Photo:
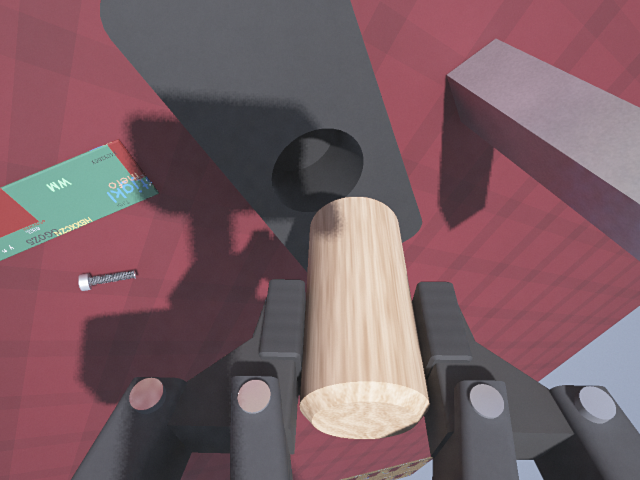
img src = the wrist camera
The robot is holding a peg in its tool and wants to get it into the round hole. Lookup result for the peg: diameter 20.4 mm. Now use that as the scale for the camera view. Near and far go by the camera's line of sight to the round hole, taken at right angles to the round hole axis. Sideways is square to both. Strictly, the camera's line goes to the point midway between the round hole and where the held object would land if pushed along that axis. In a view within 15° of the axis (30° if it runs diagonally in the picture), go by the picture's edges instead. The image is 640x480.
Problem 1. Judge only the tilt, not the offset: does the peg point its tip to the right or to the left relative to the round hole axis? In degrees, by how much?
right, 19.5 deg

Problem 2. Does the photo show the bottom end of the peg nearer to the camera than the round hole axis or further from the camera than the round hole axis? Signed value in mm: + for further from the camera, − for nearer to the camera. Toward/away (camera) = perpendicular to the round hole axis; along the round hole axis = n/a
+2.4

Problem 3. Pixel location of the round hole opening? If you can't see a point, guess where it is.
[319, 173]

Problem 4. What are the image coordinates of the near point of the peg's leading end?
[340, 200]

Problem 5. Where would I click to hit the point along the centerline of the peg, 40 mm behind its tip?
[362, 394]

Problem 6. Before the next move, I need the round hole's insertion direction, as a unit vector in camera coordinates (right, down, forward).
[-0.34, -0.66, 0.67]

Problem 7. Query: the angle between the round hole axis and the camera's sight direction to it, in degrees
39.1 deg

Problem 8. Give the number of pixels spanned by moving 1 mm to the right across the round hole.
3.8

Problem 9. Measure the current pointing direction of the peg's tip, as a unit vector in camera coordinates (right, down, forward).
[0.02, -0.72, 0.69]

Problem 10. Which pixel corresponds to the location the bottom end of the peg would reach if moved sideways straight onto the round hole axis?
[347, 220]
